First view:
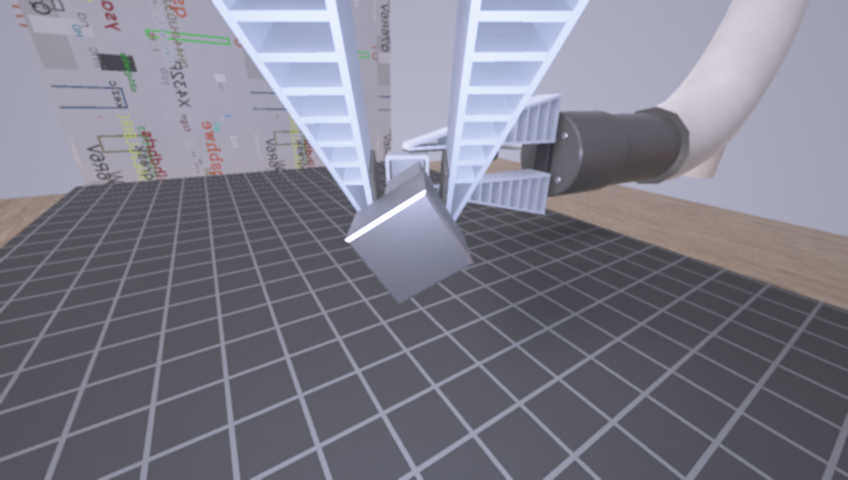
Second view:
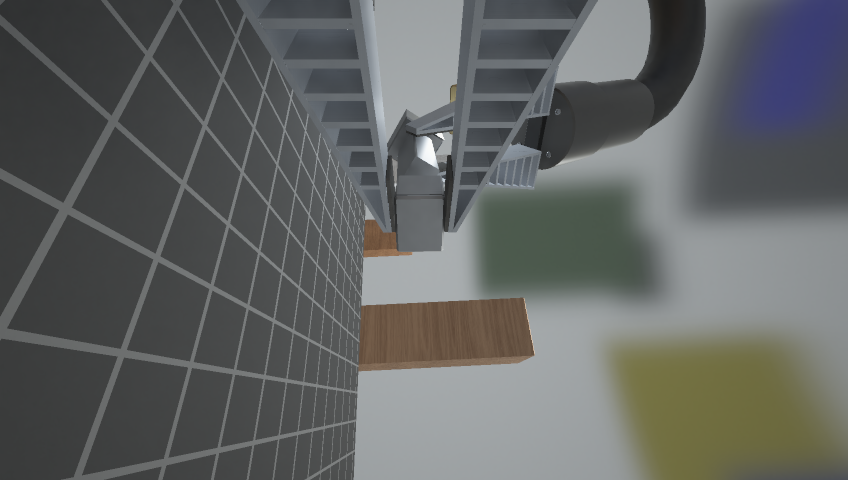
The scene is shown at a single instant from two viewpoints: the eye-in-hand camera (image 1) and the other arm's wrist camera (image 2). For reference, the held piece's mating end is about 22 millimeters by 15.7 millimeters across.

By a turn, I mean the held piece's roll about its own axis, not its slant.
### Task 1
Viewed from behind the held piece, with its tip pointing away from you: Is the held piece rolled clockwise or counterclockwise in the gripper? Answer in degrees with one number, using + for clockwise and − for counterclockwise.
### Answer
-31.9

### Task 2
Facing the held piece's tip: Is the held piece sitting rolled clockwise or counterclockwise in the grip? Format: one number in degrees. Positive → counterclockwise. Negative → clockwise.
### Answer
-31.9

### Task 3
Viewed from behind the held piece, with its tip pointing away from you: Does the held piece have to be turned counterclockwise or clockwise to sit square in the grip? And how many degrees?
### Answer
31.9 degrees clockwise

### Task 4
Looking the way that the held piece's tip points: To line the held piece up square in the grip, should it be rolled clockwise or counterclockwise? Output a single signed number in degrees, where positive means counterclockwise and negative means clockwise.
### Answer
-31.9
